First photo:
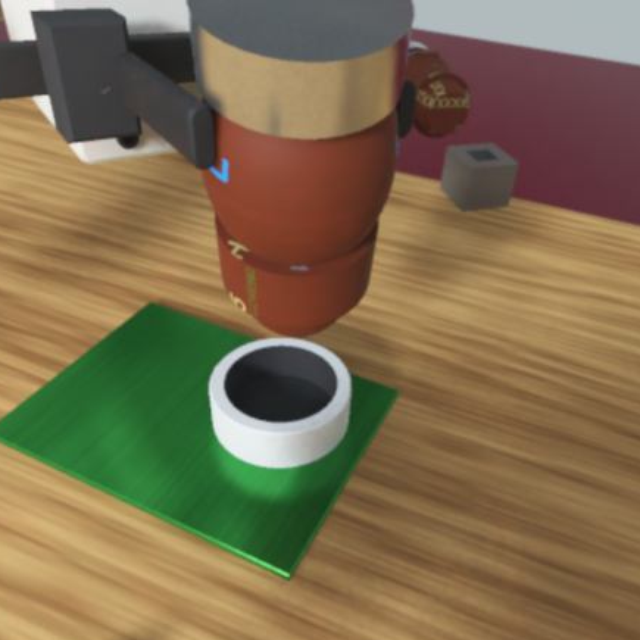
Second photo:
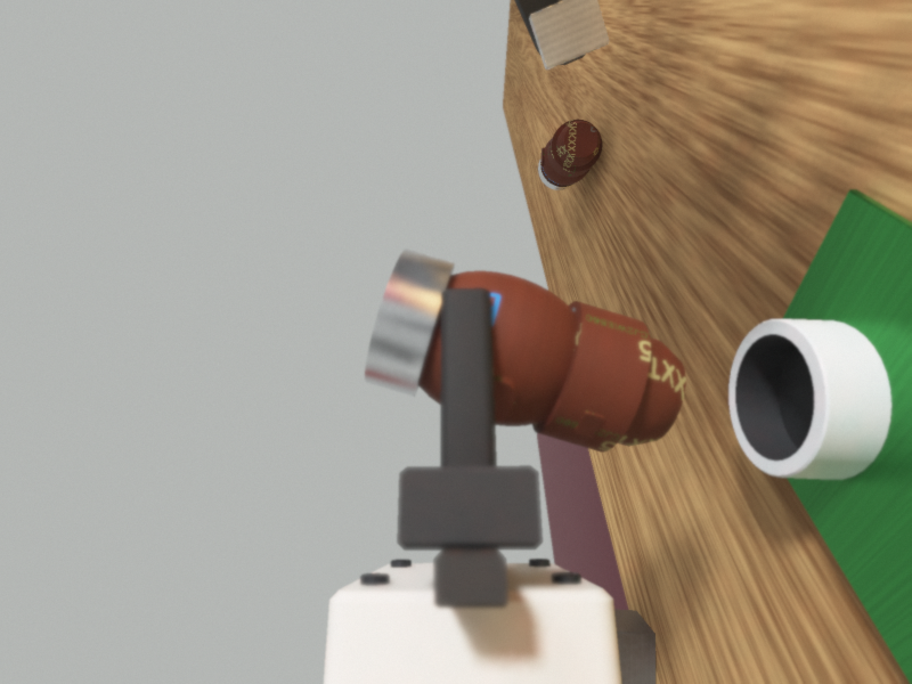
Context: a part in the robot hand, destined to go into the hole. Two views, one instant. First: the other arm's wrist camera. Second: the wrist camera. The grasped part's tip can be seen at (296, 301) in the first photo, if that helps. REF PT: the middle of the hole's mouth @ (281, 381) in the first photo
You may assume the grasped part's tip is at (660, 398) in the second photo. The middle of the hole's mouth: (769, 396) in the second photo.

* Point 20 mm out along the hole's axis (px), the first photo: (280, 318)
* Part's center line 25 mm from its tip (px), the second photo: (560, 368)
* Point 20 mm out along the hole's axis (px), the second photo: (682, 393)
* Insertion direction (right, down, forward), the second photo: [1.00, 0.04, -0.01]
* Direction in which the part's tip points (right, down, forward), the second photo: [0.96, 0.29, 0.02]
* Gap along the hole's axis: 23.2 mm
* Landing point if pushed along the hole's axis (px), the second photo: (759, 402)
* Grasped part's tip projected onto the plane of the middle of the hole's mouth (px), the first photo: (295, 374)
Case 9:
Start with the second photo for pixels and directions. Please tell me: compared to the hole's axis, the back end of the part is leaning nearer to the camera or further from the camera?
Nearer
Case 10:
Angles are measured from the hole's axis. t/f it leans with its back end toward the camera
true
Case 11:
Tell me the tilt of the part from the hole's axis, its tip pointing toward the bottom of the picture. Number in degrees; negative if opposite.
+14
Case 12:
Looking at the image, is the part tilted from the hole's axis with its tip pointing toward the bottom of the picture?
Yes
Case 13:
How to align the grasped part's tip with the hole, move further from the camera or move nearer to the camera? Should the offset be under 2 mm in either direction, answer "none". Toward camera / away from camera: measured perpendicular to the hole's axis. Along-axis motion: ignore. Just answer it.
Nearer
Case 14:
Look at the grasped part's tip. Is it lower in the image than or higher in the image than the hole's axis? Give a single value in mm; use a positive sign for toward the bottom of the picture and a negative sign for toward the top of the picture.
+1.5
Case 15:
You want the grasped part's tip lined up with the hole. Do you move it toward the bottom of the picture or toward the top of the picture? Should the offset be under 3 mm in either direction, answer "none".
none
